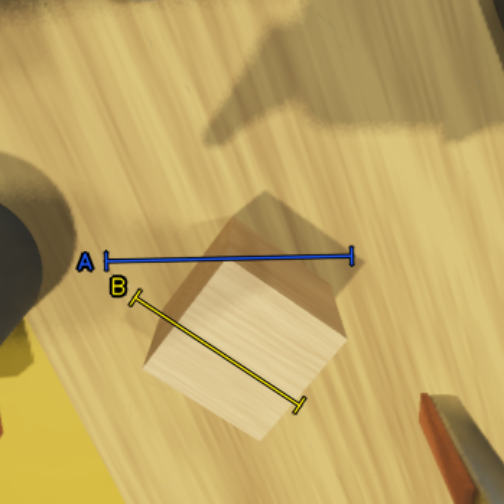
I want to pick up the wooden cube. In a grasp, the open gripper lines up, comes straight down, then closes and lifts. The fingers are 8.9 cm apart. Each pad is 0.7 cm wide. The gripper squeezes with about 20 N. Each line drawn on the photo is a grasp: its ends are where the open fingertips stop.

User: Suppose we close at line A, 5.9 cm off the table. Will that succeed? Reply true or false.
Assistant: false
